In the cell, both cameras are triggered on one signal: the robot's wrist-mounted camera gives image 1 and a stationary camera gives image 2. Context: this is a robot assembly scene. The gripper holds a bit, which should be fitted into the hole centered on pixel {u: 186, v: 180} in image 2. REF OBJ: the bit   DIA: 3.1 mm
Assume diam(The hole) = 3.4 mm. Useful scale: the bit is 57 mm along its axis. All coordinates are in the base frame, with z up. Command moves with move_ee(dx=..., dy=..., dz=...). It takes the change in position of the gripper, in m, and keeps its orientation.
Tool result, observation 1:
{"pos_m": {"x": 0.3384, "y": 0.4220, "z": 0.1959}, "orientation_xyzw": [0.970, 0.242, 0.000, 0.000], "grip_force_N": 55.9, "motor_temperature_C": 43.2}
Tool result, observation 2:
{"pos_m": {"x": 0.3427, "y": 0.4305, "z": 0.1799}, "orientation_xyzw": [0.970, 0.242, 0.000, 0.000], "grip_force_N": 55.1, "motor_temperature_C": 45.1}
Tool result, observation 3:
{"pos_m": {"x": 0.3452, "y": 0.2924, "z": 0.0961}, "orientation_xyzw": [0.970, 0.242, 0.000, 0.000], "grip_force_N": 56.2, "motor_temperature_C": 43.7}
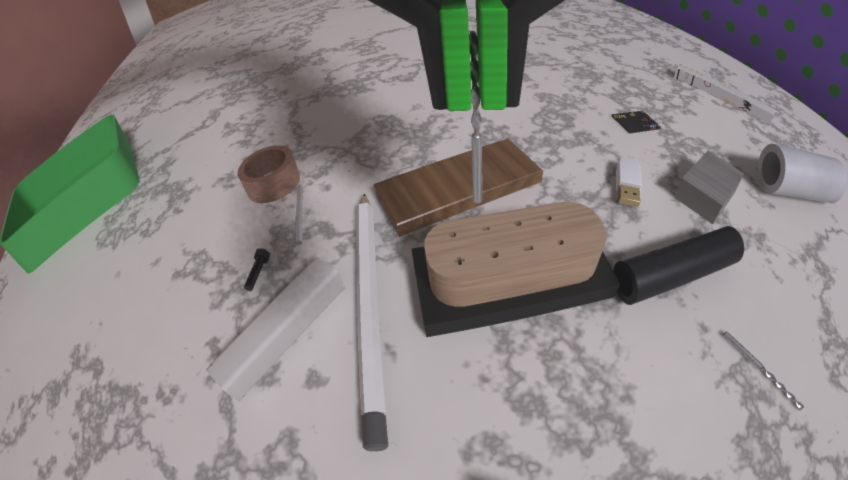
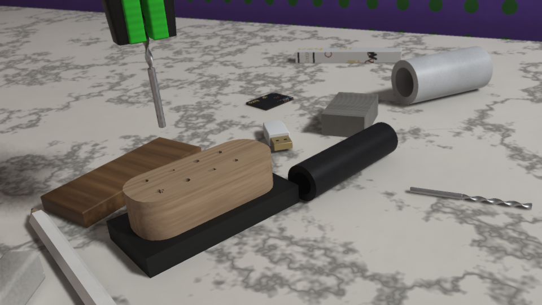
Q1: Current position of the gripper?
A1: {"x": 0.3452, "y": 0.2924, "z": 0.0961}
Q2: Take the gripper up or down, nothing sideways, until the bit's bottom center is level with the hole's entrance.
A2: move_ee(dx=0.0000, dy=0.0000, dz=-0.0280)
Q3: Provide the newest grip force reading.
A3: 56.2 N
